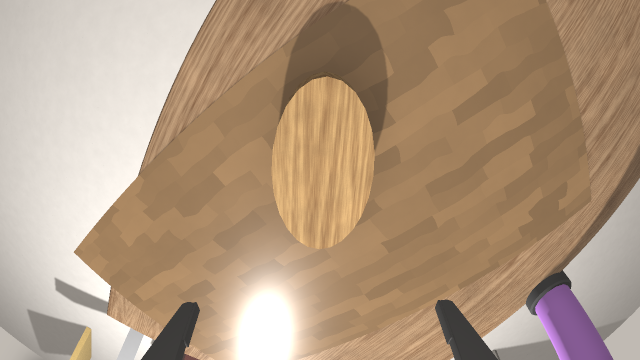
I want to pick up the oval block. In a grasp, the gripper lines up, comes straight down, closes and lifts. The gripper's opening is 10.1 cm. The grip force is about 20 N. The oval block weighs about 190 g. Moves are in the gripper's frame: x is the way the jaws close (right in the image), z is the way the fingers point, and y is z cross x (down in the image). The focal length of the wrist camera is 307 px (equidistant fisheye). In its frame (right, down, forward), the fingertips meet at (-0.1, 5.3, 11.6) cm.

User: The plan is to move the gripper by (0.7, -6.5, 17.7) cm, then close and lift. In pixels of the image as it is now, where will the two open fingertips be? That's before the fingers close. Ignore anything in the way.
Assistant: (263, 73) and (384, 73)

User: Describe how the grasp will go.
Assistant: It slips out as the fingers close.

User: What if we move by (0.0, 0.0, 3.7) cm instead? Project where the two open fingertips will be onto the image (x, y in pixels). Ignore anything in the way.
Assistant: (218, 250) and (415, 248)

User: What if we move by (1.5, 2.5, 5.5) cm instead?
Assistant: (257, 262) and (423, 258)
